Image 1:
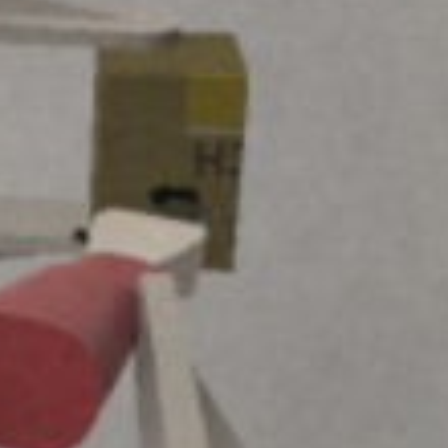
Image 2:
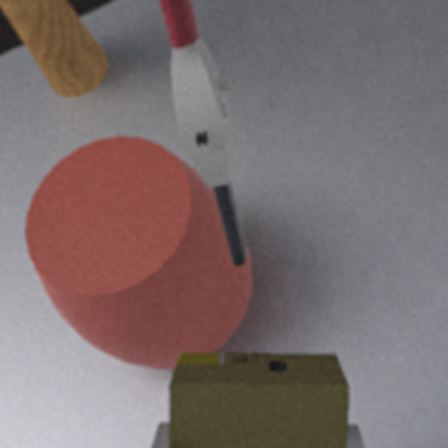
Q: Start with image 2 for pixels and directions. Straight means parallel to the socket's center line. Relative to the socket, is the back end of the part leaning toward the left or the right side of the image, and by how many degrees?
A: Toward the left side, 12.7 degrees
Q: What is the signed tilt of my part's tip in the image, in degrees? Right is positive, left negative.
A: 12.7°
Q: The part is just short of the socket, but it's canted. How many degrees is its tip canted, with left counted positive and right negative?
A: -12.7°
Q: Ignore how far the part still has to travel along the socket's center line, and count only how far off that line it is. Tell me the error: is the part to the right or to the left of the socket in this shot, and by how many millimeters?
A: To the left, 6 millimeters
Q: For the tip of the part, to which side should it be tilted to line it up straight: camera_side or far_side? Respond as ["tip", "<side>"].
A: ["tip", "camera_side"]
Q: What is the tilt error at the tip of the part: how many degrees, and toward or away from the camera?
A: 17.3° away from the camera
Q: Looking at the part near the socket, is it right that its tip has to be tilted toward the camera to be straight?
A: Yes
